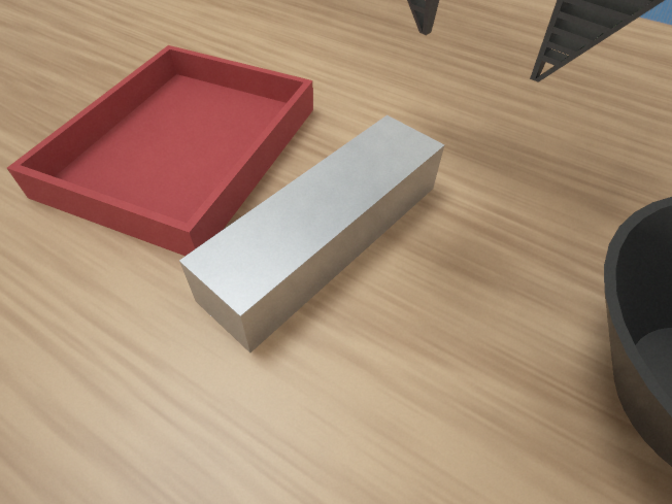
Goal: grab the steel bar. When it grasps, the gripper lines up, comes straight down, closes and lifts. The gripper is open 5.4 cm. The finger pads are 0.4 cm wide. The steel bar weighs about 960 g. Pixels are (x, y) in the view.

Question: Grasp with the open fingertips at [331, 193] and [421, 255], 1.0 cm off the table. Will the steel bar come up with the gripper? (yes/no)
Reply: no
